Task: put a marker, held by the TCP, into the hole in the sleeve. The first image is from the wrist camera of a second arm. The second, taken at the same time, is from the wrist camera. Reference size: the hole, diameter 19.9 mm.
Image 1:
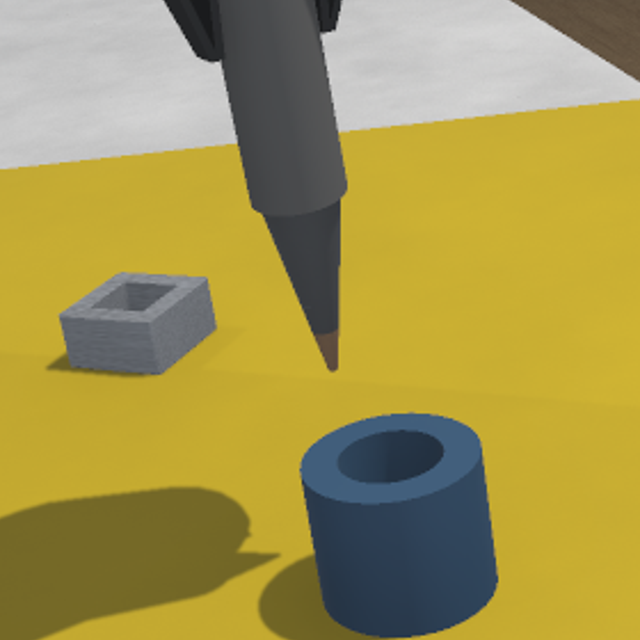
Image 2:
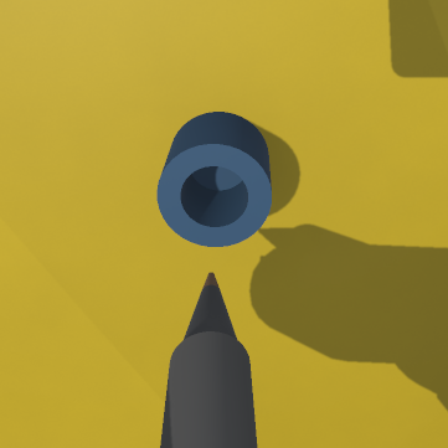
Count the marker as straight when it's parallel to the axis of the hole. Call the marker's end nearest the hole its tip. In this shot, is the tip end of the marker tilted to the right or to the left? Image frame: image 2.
It's tilted to the left.

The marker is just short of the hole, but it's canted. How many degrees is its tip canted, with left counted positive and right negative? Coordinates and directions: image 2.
+3°

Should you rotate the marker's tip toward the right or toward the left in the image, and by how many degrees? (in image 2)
Toward the right, 3°

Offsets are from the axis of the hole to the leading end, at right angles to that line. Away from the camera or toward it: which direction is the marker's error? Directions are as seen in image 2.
Away from the camera.

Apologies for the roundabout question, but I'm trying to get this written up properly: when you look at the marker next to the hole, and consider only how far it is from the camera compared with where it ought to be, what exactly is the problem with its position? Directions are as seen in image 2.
It's too far from the camera

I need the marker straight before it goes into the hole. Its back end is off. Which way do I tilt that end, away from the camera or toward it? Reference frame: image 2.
Away from the camera.
